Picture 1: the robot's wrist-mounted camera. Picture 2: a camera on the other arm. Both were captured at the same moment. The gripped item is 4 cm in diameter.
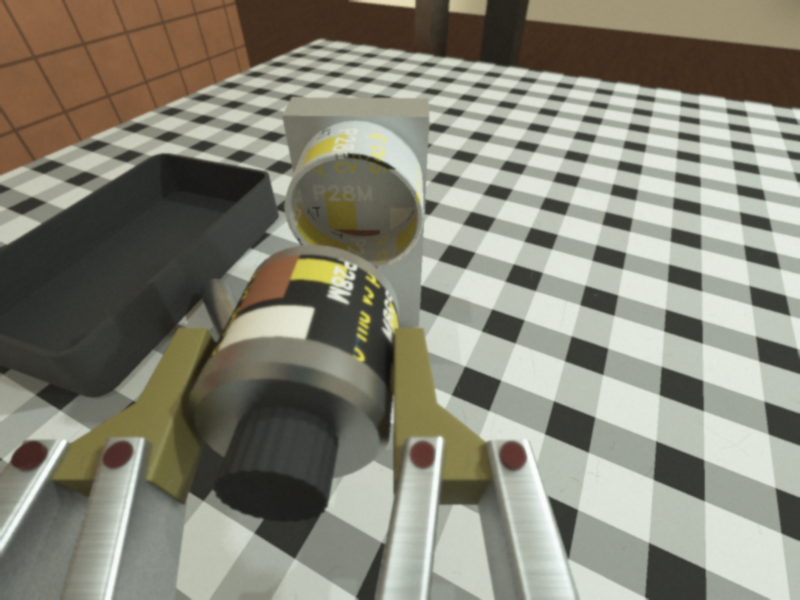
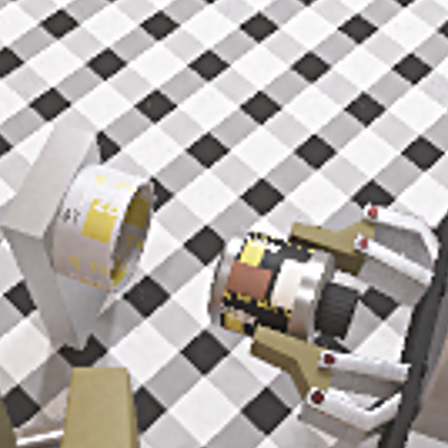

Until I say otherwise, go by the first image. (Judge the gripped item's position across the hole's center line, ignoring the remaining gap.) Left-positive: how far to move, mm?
-3.8 mm
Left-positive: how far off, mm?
3.8 mm
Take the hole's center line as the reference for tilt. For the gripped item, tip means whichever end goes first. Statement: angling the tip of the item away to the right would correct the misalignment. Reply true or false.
false
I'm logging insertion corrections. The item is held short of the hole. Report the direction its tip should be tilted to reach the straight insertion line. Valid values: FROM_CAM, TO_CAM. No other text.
TO_CAM
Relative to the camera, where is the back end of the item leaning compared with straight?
Toward the camera
